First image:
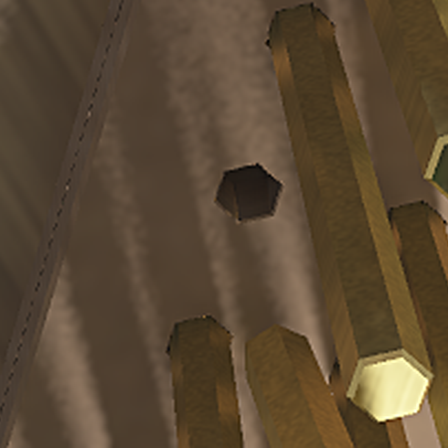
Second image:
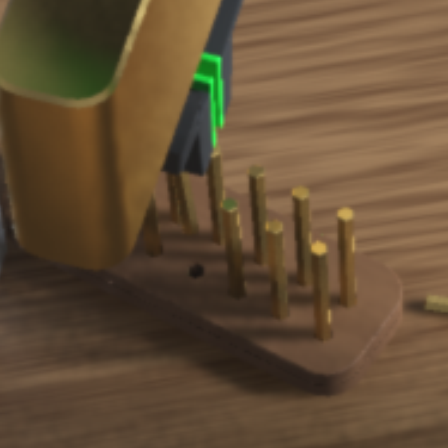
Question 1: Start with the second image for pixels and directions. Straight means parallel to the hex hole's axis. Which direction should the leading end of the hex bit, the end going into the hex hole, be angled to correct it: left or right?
left
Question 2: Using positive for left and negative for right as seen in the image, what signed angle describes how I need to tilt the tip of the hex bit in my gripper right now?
3°
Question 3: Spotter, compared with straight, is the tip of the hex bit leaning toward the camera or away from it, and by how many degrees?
Toward the camera, 8°
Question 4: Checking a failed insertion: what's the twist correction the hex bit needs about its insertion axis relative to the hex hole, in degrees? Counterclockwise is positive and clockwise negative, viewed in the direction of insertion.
-16°
